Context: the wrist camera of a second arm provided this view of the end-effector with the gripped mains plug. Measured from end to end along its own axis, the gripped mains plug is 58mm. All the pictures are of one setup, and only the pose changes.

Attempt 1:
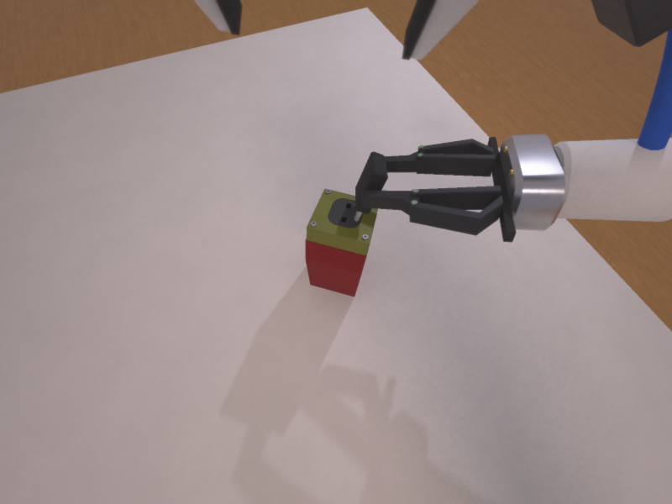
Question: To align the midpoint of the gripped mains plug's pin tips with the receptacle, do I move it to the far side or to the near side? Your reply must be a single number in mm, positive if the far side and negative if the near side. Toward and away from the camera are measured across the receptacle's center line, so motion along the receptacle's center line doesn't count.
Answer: 1.1
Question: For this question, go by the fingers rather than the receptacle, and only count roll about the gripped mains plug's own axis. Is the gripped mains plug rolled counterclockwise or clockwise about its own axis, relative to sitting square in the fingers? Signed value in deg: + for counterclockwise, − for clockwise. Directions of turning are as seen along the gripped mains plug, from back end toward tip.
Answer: 9

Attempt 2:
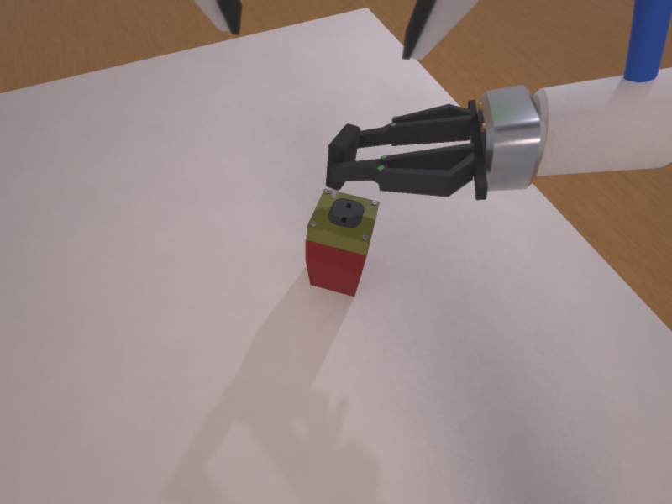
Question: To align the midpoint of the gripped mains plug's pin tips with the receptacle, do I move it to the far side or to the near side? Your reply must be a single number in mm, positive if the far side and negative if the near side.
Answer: -8.0
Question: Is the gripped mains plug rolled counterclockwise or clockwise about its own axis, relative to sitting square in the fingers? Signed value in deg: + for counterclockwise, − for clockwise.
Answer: -7

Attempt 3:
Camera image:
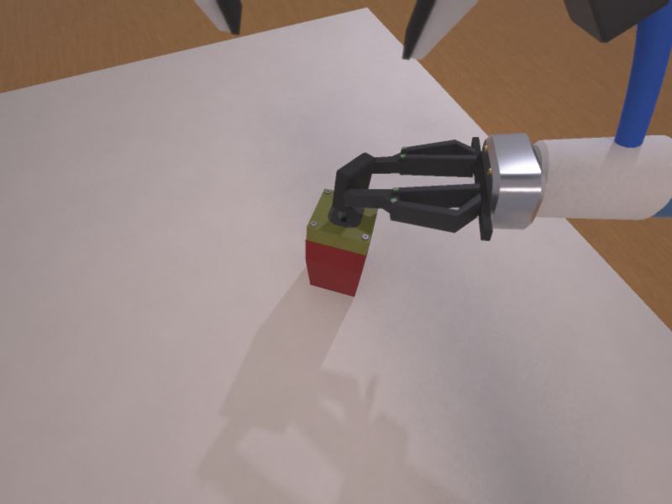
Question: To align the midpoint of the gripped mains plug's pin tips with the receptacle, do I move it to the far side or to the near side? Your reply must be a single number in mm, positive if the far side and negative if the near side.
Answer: -2.2
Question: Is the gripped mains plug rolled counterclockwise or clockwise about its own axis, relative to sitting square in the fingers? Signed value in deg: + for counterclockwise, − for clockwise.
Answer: -25

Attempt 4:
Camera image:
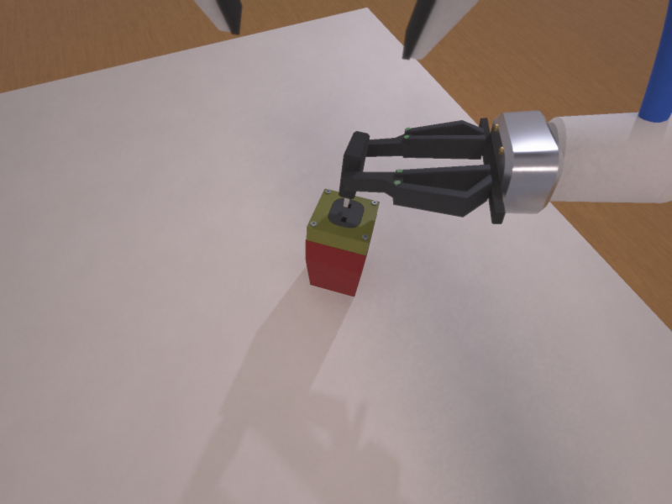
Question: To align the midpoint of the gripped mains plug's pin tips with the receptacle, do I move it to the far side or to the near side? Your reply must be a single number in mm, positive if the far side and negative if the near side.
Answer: 0.0
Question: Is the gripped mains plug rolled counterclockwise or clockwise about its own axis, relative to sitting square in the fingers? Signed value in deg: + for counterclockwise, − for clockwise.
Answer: 0

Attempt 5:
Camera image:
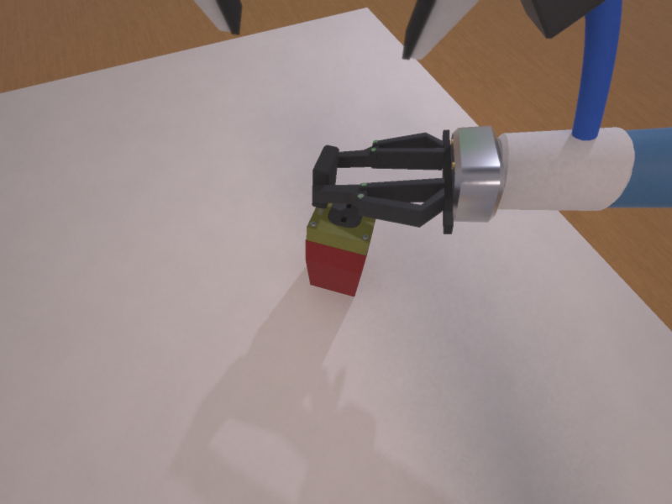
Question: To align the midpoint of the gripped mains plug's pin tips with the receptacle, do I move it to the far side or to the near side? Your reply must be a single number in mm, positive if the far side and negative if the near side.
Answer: -4.5
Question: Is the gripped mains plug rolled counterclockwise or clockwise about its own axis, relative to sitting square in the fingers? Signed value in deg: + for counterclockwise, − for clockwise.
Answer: 0

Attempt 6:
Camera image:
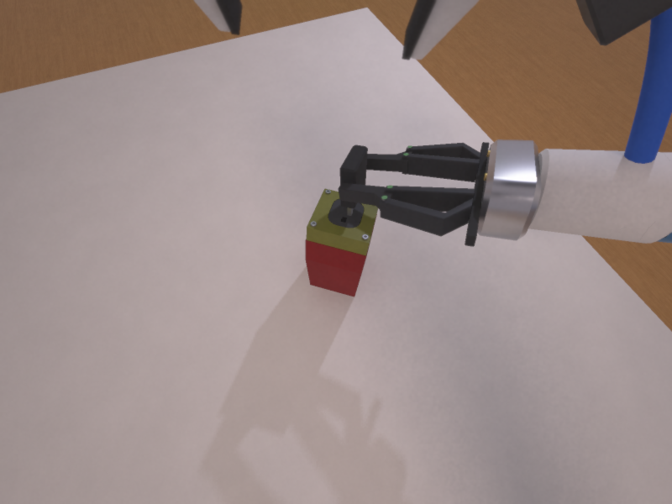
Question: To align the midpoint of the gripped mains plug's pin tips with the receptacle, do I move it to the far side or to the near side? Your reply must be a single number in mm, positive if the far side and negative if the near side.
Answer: -6.1
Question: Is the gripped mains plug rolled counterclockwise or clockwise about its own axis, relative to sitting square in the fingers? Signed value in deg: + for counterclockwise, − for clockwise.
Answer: 4
